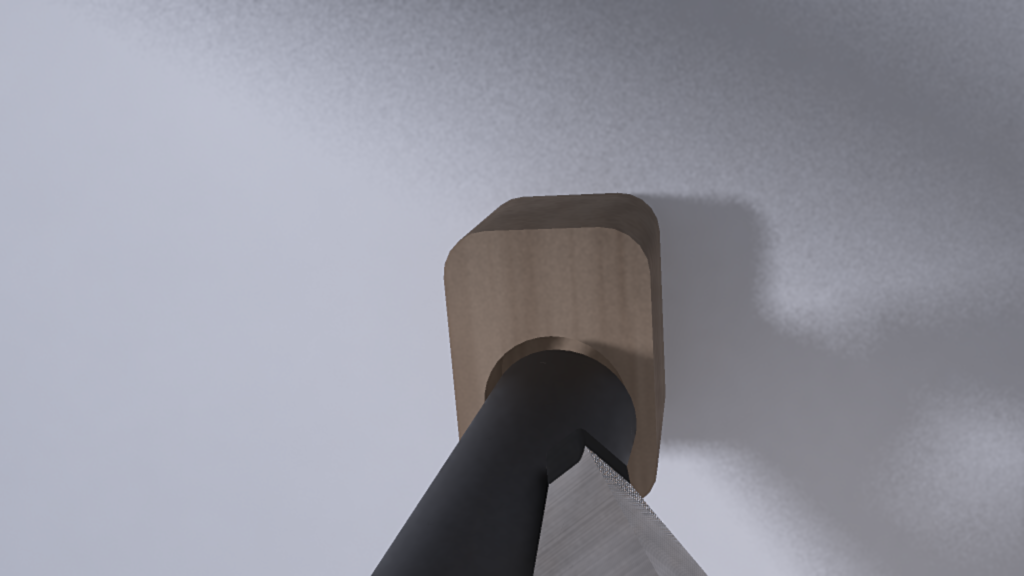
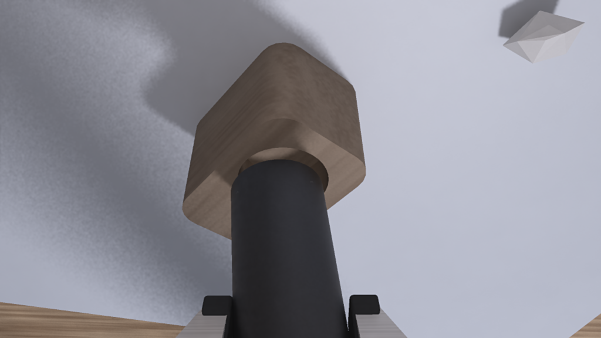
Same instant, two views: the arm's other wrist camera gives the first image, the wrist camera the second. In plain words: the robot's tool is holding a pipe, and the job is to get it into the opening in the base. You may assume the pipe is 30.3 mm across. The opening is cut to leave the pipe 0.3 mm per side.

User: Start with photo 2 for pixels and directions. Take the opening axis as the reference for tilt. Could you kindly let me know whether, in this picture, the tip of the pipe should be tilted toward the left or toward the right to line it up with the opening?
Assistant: The tip should be tilted toward the right.
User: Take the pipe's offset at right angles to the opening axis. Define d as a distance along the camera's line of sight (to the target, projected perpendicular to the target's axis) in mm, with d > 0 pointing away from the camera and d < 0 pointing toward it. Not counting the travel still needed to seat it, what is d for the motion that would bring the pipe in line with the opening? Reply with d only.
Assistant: 1.5
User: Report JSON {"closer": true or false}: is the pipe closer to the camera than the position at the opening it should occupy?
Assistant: {"closer": true}
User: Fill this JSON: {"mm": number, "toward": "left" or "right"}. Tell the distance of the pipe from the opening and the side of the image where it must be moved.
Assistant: {"mm": 2.0, "toward": "right"}
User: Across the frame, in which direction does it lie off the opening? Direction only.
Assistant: left
